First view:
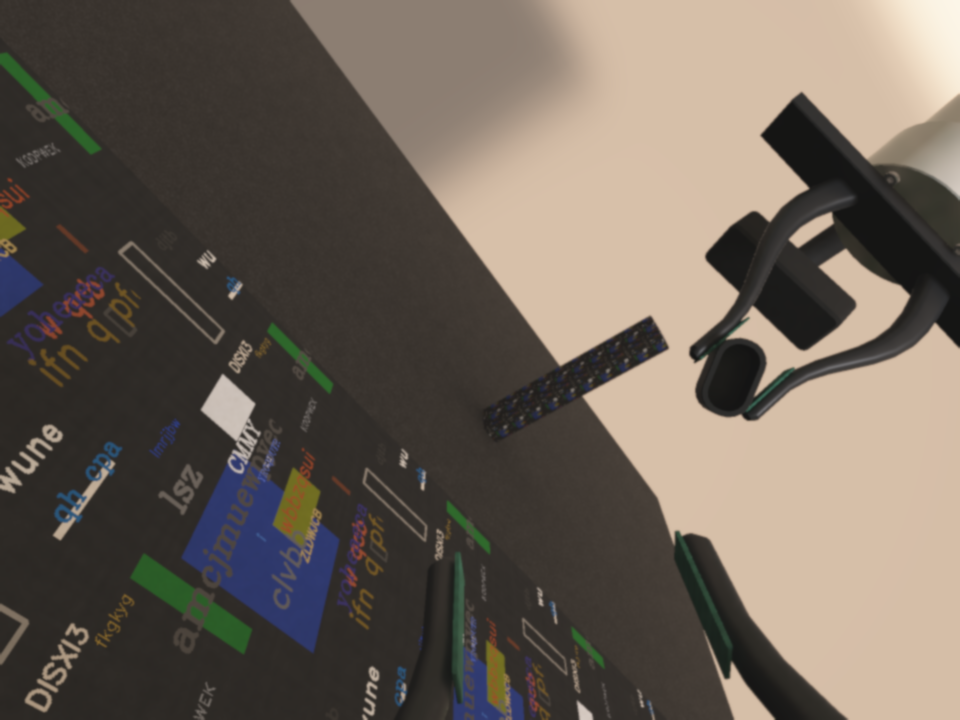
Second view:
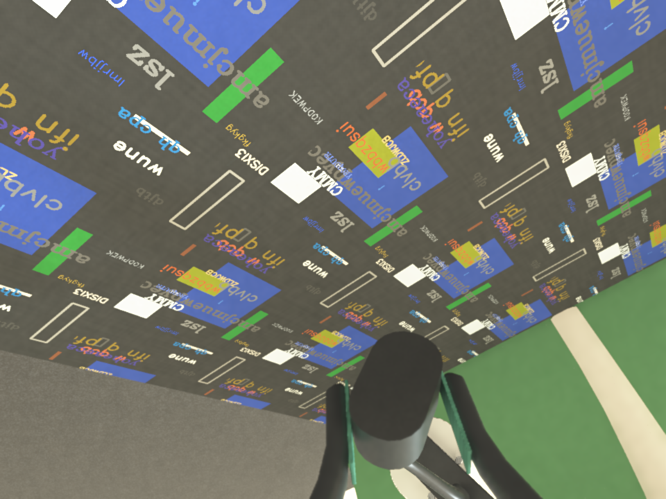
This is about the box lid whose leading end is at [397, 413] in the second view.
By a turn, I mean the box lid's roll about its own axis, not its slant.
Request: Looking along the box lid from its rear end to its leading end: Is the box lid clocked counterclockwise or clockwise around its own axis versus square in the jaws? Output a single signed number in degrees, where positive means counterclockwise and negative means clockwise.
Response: -28.6

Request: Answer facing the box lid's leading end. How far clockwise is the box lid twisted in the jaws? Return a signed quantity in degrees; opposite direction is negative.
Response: -28.6

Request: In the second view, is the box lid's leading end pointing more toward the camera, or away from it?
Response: away

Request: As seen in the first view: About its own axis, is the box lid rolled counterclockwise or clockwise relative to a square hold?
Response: counterclockwise
